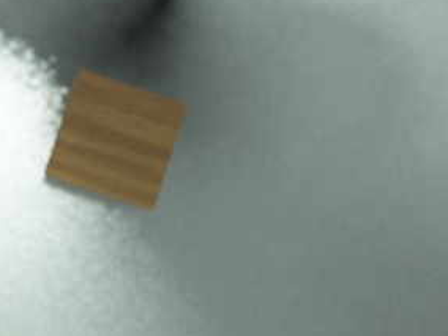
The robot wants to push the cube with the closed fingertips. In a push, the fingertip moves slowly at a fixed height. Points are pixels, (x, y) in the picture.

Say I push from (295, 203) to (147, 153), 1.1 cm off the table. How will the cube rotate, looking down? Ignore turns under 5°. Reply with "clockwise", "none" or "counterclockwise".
none
